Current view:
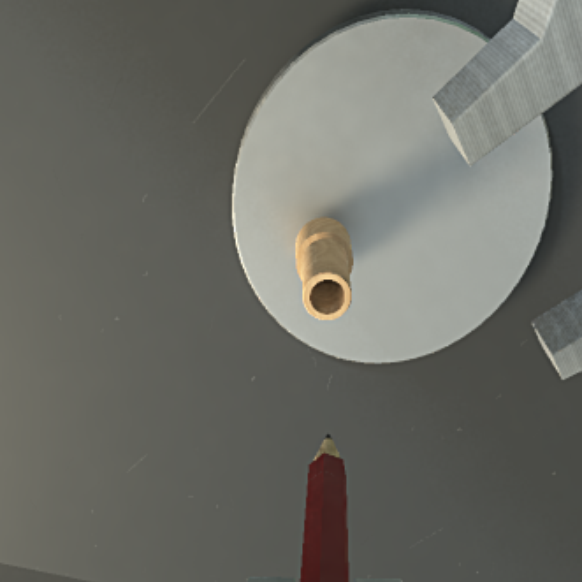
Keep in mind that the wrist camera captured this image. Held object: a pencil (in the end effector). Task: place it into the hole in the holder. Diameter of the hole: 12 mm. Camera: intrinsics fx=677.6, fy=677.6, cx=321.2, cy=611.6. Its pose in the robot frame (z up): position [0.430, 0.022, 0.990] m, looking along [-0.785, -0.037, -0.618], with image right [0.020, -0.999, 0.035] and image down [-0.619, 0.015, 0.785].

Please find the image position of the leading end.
(328, 435)
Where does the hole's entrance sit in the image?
(327, 297)
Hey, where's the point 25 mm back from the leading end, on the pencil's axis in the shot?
(327, 475)
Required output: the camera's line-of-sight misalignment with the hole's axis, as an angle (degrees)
27
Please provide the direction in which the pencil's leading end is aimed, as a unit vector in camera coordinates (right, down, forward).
[0.02, -0.61, 0.80]
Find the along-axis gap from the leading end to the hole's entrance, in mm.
69.0
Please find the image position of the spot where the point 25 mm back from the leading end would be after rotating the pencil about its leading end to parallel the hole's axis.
(332, 496)
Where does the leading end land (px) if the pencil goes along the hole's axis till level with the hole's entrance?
(320, 309)
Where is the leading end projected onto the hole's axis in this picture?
(337, 423)
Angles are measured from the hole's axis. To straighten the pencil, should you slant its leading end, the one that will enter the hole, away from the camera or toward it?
toward
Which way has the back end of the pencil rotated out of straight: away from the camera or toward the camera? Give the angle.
Toward the camera, 15°
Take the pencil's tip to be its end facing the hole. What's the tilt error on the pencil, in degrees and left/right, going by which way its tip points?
2° right
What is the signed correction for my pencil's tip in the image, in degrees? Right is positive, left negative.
-2°
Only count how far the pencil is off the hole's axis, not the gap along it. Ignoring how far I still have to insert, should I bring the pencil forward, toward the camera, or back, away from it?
I should bring it forward.
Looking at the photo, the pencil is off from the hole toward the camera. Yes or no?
No
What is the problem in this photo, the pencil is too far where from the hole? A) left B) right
A
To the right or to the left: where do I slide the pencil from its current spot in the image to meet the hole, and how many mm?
To the right, 2.7 mm
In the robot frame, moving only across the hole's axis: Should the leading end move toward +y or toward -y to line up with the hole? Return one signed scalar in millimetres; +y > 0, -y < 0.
-2.3
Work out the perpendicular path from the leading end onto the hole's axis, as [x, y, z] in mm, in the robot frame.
[4.1, -2.3, 0.0]
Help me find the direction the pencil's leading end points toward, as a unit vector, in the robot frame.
[-0.25, -0.06, -0.97]
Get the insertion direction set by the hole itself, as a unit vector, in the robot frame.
[0.00, 0.00, -1.00]
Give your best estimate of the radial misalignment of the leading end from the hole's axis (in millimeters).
4.7
